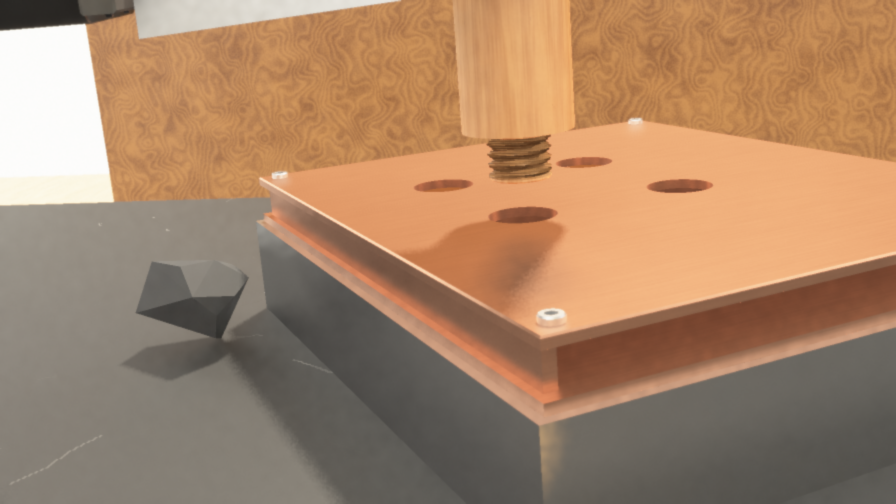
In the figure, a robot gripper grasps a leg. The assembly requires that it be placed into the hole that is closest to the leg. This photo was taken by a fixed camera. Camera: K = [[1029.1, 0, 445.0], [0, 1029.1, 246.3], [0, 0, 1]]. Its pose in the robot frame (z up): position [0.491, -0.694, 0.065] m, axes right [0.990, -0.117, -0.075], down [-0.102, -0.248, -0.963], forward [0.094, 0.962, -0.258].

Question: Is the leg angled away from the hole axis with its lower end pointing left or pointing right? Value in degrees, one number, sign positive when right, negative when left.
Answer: 0
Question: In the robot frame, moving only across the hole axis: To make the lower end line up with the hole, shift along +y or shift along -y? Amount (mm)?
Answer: 0.0 mm
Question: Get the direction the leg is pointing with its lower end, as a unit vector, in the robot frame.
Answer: [0.00, 0.00, -1.00]
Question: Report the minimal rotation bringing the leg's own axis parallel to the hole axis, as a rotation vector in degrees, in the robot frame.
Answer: [0, 0, 0]
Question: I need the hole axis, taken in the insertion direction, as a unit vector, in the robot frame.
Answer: [0.00, 0.00, -1.00]
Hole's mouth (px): (522, 214)
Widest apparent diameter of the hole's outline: 70 px
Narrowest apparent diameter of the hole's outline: 16 px
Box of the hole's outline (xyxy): [488, 206, 557, 223]
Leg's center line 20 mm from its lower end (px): (516, 95)
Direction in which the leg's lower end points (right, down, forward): [0.07, 0.96, 0.26]
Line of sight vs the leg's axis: 79 degrees
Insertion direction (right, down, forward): [0.07, 0.96, 0.26]
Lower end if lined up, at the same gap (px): (520, 177)
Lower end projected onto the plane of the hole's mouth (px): (522, 214)
